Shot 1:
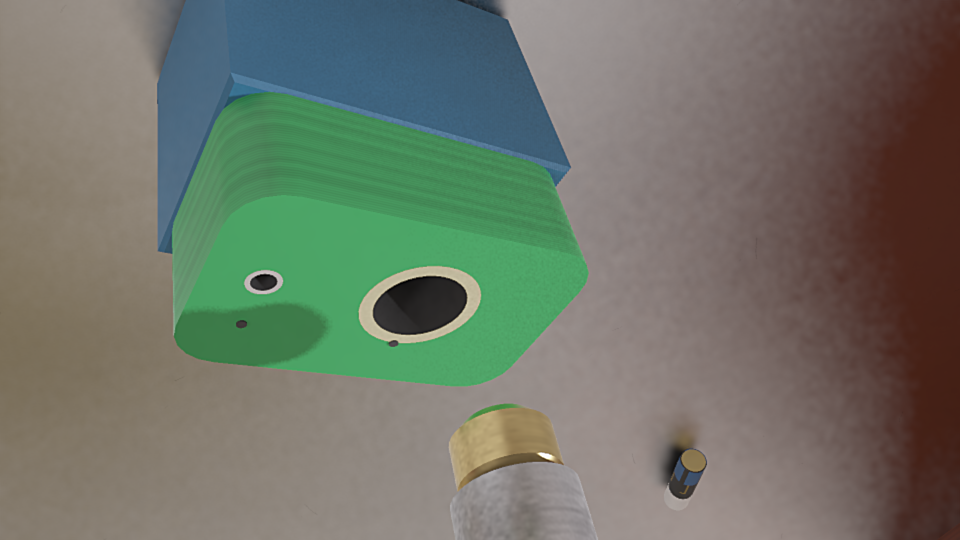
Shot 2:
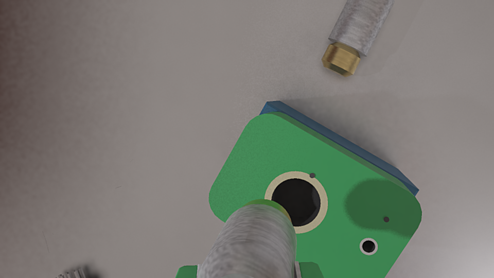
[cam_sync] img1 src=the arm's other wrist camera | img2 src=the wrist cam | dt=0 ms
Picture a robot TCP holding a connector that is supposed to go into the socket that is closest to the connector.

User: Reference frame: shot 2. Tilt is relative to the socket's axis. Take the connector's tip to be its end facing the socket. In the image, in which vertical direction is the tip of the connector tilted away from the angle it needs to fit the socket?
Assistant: Up
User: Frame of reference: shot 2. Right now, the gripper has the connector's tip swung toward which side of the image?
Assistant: Left
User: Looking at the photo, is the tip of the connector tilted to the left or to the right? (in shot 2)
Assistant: To the left.
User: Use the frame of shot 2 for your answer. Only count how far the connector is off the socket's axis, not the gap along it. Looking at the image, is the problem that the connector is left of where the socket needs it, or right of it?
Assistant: It's left of it.
